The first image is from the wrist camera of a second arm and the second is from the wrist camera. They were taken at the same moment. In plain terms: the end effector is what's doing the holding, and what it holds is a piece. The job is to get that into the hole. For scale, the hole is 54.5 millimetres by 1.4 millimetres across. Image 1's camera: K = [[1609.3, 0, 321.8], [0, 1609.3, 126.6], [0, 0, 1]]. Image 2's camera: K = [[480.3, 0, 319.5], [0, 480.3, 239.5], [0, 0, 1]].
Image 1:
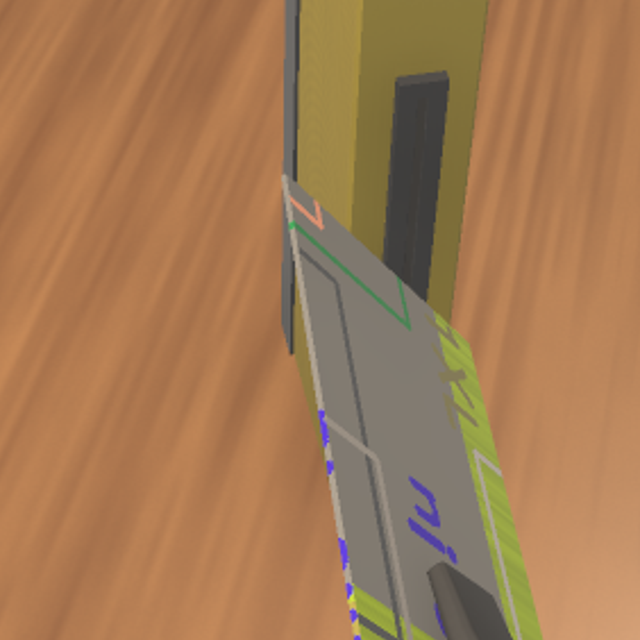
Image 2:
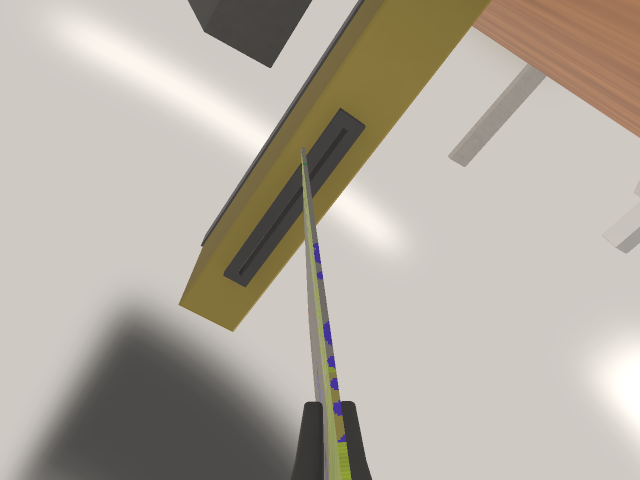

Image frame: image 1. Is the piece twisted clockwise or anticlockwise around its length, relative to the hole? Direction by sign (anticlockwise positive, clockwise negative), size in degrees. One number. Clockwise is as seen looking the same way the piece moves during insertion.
36
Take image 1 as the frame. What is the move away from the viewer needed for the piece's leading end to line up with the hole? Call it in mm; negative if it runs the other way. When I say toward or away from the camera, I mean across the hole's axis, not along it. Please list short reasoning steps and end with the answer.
Image 1: tip at (380, 264), hole at (412, 223)
Image 2: tip at (306, 242), hole at (288, 207)
Let g be the gap along the axis, d the offset away from image 1's camera, and s the offset to the right in image 1
s ≈ -6.9 mm
In image 1 it looks 4.3 mm out along the axis: 0.75 g + 0.66 d + 0.01 s = 4.3
In image 2 it looks 8.4 mm out along the axis: 0.45 g - 0.88 d - 0.14 s = 8.4
Solving: g = 9.1 mm, d = -3.8 mm
Answer: 3.8
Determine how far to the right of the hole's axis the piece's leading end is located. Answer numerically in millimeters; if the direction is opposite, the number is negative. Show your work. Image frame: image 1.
Tip at (380, 264), hole at (412, 223)
Gap along the axis ≈ 9.2 mm
Pushed straight in, it lands at (367, 223)
Its miss has a component of 42.4 px to the left
Scale that way ≈ 6.14 px/mm
Offset = 42.4 / 6.14 = 6.9 mm
Answer: -6.9
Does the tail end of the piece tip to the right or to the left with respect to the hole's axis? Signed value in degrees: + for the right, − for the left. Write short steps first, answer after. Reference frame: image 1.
Tip at (380, 264)
50 mm back along its center line: (438, 539)
If it were straight, that would be at (470, 530)
The difference has a component of 33.1 px to the left
At about 7.36 px/mm, that's 33.1 / 7.36 = 4.5 mm
Its tail end leans asin(4.5 / 50) = 5° that way, so its tip points to the right
Answer: -5
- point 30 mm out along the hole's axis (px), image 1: (463, 364)
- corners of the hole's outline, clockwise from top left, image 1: (418, 104), (427, 103), (406, 327), (399, 328)
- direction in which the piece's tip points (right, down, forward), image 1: [-0.13, -0.69, 0.72]
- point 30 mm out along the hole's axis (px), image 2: (279, 267)
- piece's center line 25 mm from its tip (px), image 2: (312, 301)
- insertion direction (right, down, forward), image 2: [0.01, -0.50, 0.86]
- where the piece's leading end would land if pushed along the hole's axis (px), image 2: (307, 226)
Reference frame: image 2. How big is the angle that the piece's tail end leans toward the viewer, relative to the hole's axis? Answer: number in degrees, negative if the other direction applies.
-1
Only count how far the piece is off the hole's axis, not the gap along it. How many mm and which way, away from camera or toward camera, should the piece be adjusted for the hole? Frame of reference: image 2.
5.1 mm toward the camera.
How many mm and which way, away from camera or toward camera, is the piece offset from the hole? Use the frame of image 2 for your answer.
5.1 mm away from the camera.
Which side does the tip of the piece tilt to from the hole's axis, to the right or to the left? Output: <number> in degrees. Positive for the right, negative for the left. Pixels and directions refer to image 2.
-5
